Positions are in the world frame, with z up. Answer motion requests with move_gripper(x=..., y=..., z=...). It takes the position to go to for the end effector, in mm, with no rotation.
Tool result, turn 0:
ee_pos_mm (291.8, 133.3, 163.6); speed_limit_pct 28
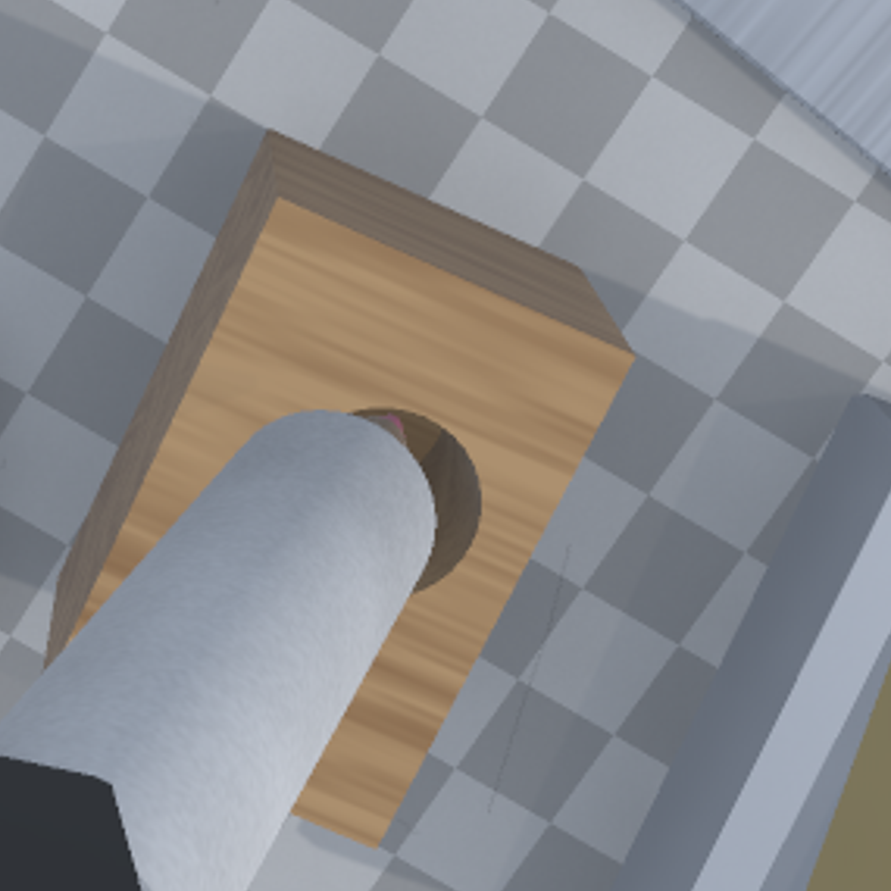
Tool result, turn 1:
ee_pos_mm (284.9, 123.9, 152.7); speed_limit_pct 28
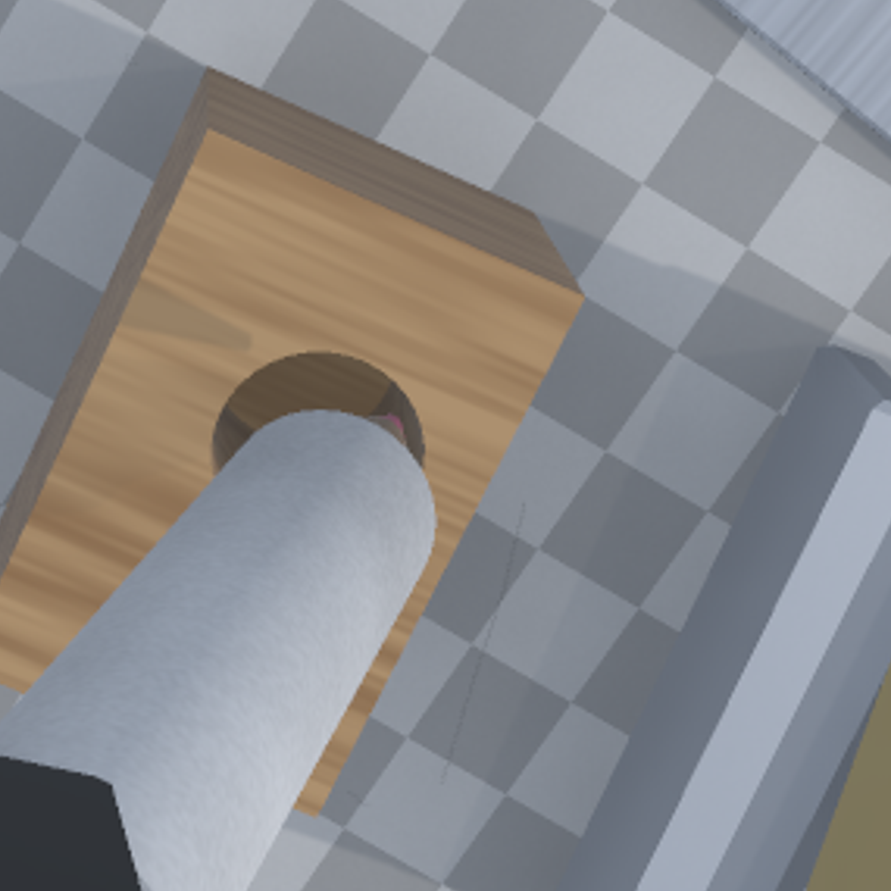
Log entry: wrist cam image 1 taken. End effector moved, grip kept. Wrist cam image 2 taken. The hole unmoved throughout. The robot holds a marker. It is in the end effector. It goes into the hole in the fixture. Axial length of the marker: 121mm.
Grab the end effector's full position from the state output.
(284.9, 123.9, 152.7)

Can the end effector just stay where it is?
move_gripper(x=284.9, y=123.9, z=152.7)

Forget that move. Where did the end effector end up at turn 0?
(291.8, 133.3, 163.6)
